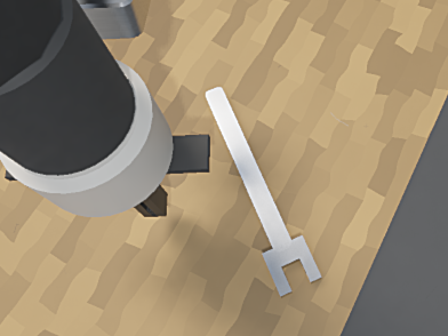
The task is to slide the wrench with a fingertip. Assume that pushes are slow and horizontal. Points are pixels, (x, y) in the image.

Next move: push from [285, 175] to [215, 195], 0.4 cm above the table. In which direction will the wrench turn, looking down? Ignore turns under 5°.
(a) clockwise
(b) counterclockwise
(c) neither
b
